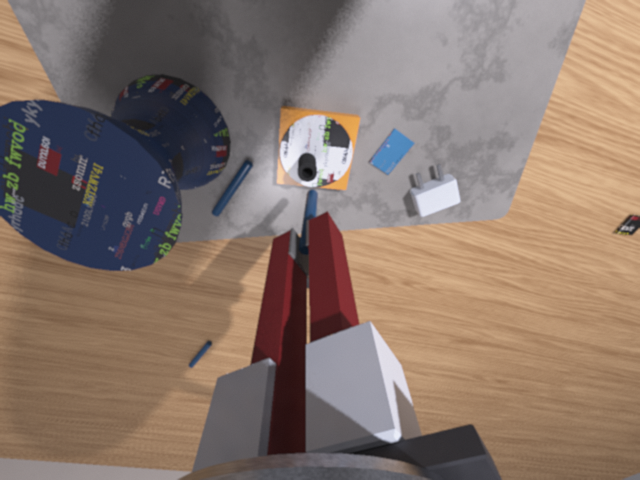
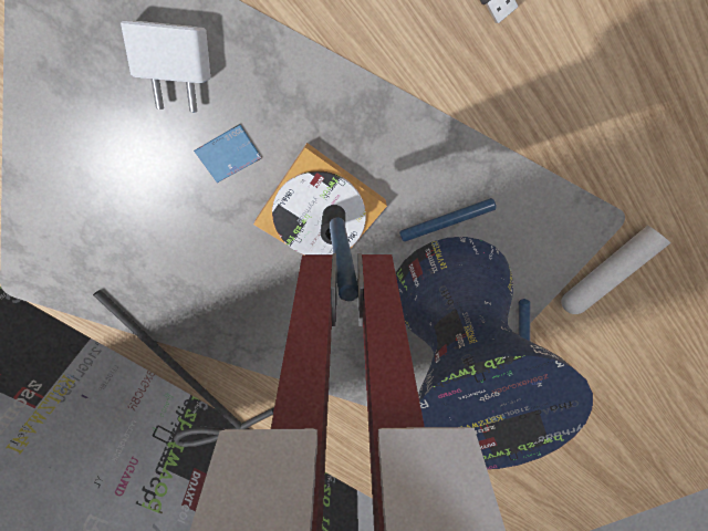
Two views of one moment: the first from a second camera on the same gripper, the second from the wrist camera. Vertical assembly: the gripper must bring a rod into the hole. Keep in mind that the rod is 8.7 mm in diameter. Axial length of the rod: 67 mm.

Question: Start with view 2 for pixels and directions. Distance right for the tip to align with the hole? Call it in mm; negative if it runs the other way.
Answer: -2.1
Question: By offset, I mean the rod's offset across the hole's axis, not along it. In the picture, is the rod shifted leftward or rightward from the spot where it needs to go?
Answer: It's shifted rightward.
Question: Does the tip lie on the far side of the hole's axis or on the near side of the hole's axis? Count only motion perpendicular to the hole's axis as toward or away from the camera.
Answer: near side
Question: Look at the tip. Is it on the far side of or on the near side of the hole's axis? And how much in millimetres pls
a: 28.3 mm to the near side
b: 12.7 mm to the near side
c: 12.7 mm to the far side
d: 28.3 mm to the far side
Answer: b
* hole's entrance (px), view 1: x=307, y=172
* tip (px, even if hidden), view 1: x=312, y=194
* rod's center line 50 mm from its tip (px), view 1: x=307, y=232
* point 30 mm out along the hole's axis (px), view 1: x=307, y=189
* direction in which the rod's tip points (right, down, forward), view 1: [0.06, -0.59, 0.80]
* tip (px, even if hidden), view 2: x=337, y=223
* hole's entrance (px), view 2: x=333, y=233
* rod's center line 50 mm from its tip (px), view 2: x=345, y=272
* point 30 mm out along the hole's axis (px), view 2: x=331, y=259
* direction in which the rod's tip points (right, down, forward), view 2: [-0.11, -0.53, 0.84]
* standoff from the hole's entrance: 12.0 mm
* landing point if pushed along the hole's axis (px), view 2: x=337, y=214
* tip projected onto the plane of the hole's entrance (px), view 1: x=312, y=187
